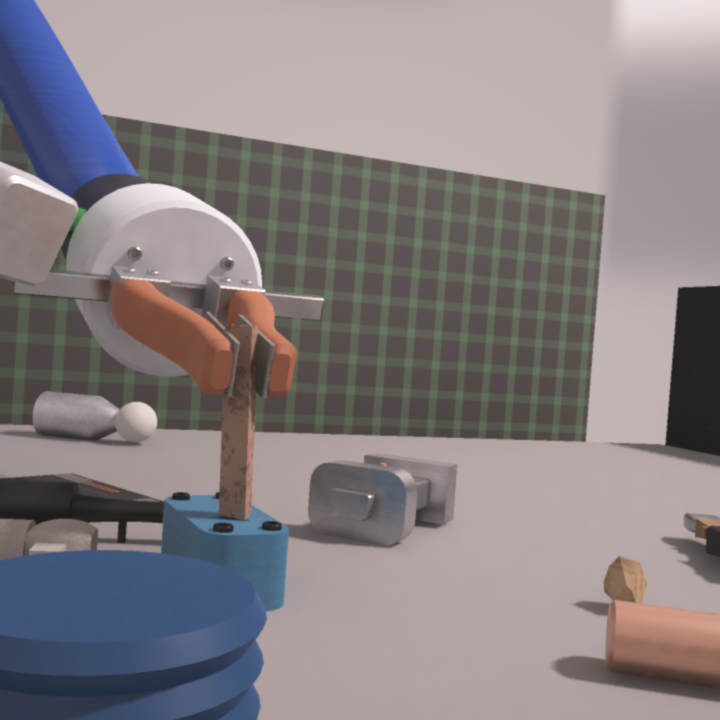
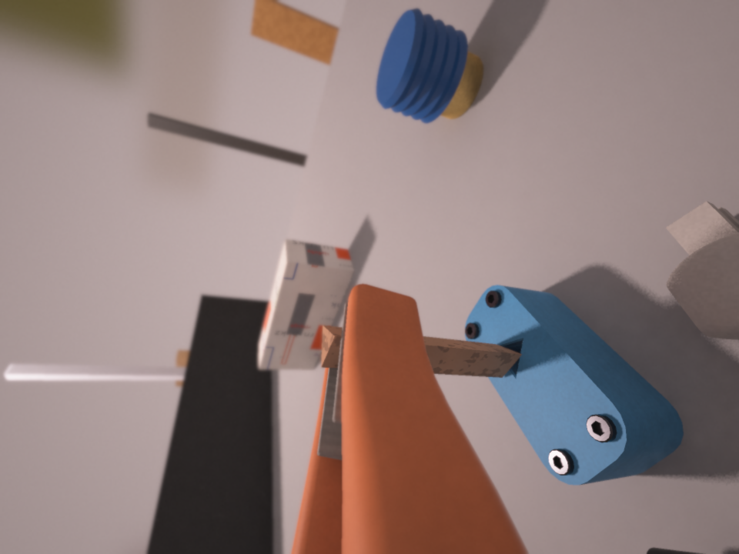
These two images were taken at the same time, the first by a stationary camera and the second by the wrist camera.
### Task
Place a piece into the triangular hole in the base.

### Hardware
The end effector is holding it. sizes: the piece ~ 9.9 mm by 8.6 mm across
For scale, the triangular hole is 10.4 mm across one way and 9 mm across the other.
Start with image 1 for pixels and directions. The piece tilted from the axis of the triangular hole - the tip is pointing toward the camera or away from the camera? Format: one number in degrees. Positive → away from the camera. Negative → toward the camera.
1

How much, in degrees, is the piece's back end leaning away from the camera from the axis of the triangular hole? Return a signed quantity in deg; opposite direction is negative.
-1

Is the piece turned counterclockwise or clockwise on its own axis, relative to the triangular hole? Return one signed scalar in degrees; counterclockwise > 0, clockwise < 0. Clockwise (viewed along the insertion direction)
-30

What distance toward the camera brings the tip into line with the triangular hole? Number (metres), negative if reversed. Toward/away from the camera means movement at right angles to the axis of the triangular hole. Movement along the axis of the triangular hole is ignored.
0.001

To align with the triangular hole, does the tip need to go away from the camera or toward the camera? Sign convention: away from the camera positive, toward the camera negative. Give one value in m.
-0.001

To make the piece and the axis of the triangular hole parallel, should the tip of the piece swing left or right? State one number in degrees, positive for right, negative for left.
-2

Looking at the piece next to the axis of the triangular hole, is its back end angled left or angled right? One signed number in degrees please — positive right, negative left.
-2

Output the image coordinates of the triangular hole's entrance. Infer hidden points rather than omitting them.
(232, 517)

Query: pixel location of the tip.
(238, 515)

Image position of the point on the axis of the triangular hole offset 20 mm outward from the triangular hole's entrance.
(237, 447)

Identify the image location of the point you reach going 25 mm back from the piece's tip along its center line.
(241, 429)

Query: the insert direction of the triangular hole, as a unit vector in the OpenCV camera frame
[-0.07, 1.00, 0.02]

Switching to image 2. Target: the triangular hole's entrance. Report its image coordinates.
(510, 354)

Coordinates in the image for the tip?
(506, 358)

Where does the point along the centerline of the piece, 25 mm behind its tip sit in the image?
(435, 352)

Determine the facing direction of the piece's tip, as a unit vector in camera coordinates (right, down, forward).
[0.90, 0.16, 0.40]

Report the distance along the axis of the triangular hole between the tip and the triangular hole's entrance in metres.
0.000 m

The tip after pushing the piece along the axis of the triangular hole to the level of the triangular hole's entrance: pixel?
(507, 358)

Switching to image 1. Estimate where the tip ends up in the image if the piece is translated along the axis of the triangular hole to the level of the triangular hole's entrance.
(238, 517)
